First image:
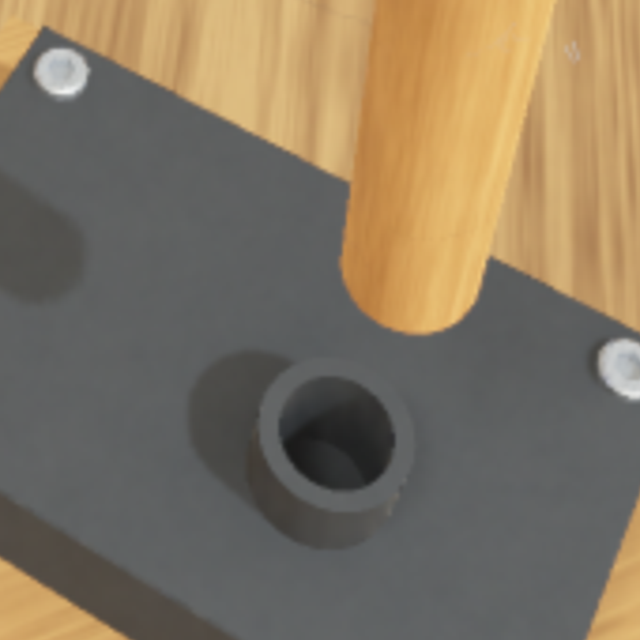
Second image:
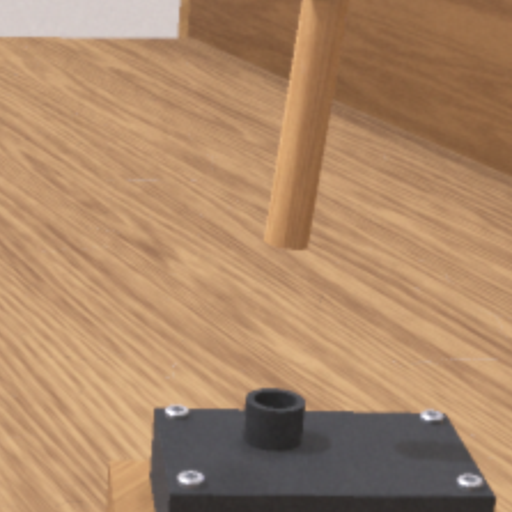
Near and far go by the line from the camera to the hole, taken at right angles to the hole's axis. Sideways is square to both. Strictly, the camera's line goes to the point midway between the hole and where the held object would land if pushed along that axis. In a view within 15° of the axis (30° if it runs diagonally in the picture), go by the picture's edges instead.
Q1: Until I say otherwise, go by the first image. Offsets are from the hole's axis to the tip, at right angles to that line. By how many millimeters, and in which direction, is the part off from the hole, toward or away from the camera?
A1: 2 mm toward the camera

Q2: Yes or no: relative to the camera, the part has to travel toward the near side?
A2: No

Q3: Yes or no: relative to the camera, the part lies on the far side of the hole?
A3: No

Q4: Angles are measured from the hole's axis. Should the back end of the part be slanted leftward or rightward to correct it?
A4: It should be slanted rightward.

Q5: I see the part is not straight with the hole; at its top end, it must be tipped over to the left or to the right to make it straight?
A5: It must be tipped to the right.

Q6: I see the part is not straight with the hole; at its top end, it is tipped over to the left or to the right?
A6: It is tipped to the left.

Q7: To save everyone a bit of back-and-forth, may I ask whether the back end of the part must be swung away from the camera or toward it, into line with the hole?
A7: Away

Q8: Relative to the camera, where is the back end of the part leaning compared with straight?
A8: Toward the camera

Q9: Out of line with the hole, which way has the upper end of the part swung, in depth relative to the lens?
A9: Toward the lens
